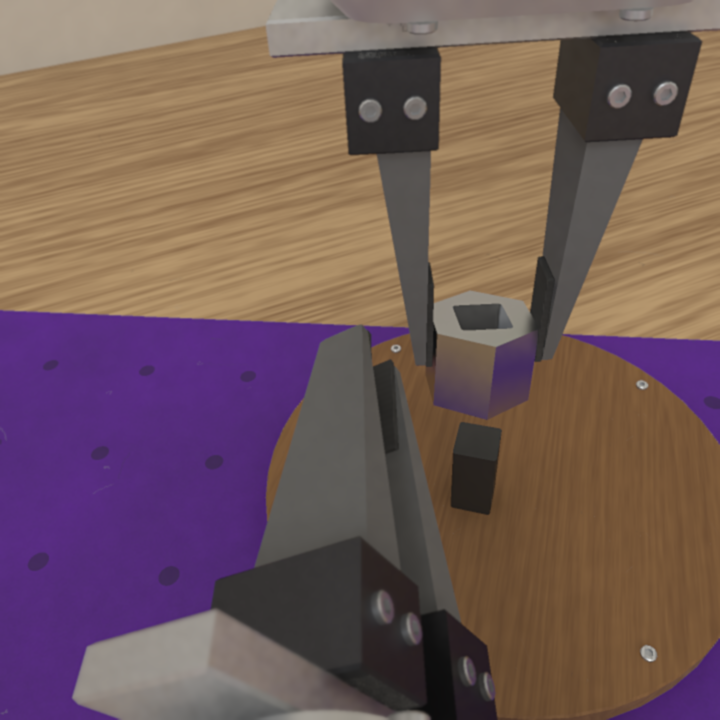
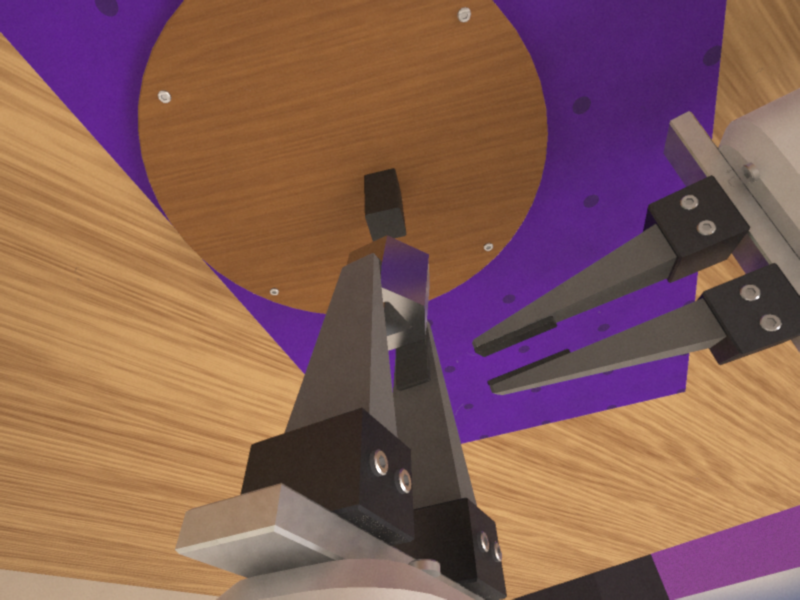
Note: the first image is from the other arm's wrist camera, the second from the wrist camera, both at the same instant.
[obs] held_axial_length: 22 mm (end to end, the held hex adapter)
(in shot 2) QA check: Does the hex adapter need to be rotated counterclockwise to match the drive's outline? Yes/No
No
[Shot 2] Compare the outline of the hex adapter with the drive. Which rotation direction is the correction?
Clockwise
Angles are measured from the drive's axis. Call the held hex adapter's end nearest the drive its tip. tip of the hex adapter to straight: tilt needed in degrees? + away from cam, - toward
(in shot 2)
+2°
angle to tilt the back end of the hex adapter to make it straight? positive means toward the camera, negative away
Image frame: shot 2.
+2°
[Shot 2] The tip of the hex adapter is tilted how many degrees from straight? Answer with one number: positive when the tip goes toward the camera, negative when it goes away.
+2°
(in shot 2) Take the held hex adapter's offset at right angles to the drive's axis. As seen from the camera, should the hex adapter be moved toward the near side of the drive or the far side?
near
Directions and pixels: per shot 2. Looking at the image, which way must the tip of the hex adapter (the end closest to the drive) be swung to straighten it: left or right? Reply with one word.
left
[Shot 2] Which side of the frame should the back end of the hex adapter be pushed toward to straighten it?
Right
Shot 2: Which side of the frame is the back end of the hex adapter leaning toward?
Left
